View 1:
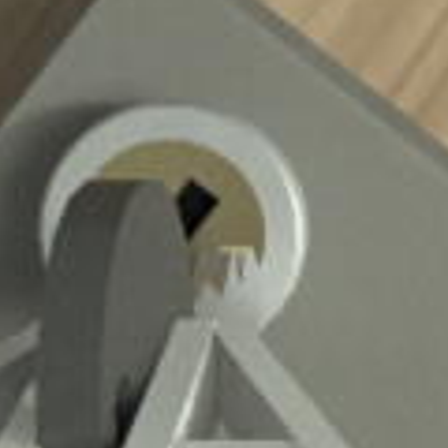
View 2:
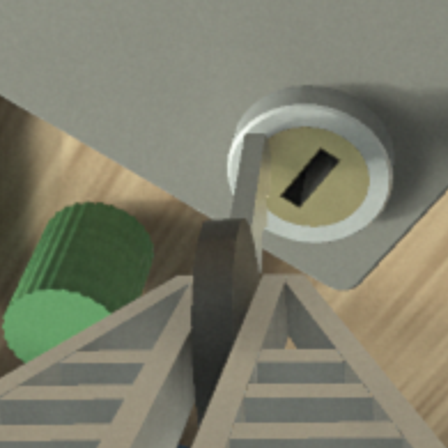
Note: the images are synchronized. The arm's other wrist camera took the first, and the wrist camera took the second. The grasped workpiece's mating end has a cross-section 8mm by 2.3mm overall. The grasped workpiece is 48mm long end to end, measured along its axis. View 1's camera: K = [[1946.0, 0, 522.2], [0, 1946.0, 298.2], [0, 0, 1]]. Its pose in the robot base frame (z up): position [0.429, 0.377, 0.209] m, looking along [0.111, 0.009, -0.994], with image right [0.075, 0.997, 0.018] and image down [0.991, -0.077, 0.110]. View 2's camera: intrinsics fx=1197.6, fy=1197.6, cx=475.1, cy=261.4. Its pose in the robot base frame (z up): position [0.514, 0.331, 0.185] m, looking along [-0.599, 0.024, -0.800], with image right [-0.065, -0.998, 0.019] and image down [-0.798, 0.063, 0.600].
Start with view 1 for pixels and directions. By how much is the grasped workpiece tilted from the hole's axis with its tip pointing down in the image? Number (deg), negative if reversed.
-2.8
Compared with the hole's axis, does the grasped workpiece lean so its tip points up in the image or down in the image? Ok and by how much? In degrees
up, 2.8°
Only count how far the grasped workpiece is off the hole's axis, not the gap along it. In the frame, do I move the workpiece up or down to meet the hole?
up
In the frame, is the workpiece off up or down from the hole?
down
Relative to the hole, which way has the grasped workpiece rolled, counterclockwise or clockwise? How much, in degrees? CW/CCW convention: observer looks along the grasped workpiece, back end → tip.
counterclockwise, 38.4°
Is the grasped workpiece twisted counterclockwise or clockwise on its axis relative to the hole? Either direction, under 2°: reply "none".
counterclockwise
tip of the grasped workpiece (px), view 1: (244, 286)
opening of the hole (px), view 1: (170, 234)
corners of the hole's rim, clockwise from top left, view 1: (190, 176), (221, 200), (150, 292), (118, 268)
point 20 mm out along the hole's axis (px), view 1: (119, 259)
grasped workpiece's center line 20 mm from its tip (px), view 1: (187, 334)
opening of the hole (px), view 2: (310, 178)
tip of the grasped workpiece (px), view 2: (260, 152)
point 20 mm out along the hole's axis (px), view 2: (292, 282)
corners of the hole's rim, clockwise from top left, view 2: (320, 146), (341, 160), (299, 208), (279, 195)
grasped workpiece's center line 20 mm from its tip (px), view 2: (246, 246)
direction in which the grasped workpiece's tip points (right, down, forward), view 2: [-0.08, -0.56, 0.83]
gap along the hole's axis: 0.3 mm
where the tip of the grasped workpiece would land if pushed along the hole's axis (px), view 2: (260, 150)
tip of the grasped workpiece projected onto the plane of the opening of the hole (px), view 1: (245, 285)
